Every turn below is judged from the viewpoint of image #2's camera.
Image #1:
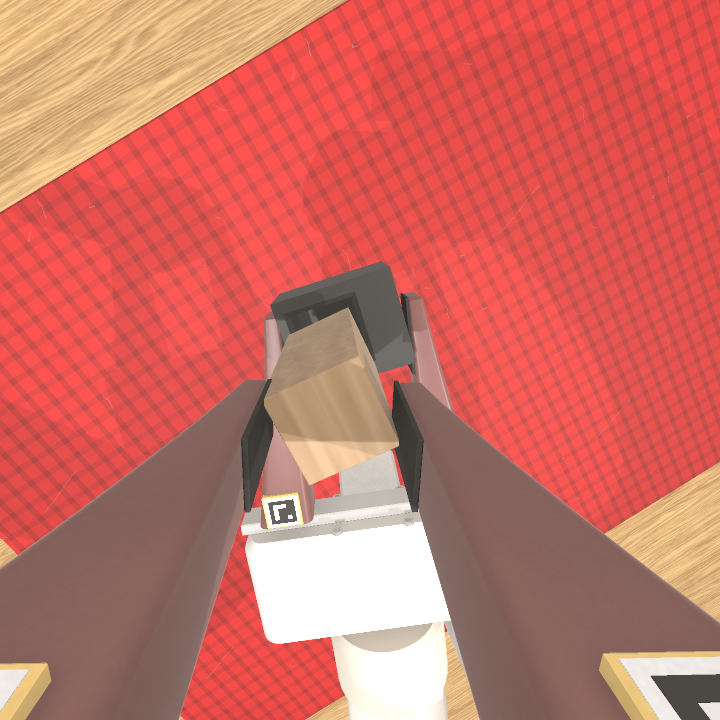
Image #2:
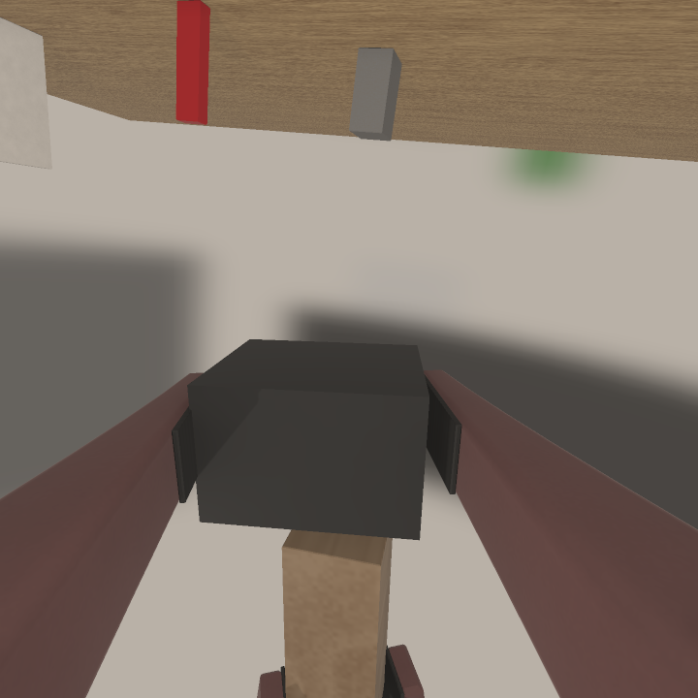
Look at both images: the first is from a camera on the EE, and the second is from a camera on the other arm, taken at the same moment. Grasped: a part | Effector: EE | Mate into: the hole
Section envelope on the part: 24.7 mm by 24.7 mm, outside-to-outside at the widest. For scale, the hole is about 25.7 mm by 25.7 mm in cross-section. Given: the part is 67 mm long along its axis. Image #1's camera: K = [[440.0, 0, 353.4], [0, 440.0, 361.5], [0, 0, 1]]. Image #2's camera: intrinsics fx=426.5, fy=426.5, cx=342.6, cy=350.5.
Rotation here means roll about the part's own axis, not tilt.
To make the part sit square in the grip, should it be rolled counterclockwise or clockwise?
Counterclockwise
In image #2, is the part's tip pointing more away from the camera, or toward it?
Toward
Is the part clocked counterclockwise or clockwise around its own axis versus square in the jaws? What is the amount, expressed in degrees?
Clockwise, 27°
